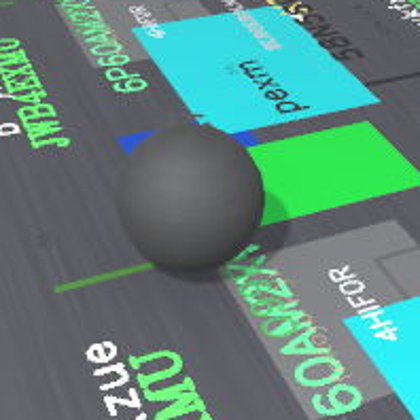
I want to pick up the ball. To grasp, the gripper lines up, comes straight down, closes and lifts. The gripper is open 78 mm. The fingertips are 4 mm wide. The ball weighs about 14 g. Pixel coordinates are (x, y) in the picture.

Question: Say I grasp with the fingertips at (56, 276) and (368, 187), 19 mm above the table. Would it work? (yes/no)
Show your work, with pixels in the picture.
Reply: Way in: clear.
The fingers overlap it by 10 mm from their tips.
They meet a corner or a slope.
That's too steep for friction to hold.
Answer: no
